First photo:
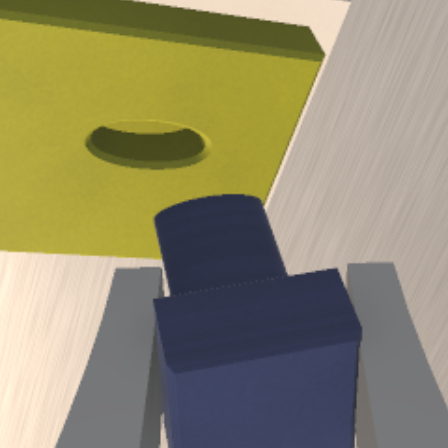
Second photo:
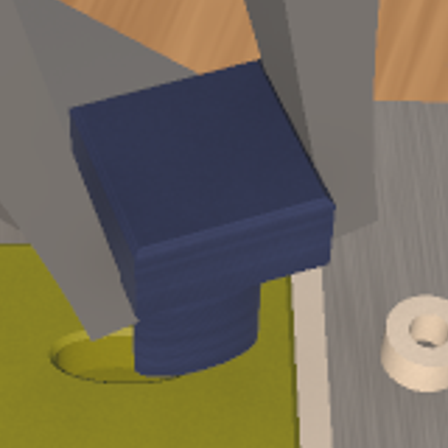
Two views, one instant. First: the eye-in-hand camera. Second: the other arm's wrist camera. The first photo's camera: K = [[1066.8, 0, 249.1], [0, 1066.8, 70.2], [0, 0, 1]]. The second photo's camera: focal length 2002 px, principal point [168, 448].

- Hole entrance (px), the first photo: [150, 144]
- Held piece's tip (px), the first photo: [208, 211]
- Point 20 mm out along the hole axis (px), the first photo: [173, 220]
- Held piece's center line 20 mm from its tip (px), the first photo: [231, 293]
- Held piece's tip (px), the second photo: [196, 351]
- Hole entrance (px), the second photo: [124, 355]
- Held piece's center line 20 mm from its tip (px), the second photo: [197, 268]
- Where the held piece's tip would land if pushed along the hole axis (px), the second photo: [192, 389]
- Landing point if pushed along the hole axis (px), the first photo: [195, 176]
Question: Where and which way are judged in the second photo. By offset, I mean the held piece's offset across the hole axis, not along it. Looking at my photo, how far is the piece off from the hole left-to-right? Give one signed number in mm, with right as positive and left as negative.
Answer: +11 mm
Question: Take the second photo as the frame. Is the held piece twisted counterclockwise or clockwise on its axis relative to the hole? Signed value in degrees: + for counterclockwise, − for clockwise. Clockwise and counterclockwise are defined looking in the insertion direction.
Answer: +19
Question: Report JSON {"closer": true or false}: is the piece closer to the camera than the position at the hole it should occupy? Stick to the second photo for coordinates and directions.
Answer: {"closer": true}
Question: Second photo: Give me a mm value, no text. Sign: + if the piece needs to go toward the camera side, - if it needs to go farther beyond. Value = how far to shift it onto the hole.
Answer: -5
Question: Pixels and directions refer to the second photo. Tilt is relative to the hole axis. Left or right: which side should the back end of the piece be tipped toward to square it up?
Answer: Right
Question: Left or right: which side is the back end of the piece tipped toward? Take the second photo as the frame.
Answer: Left
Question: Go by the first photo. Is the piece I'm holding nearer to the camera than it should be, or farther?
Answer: It's farther than it should be.
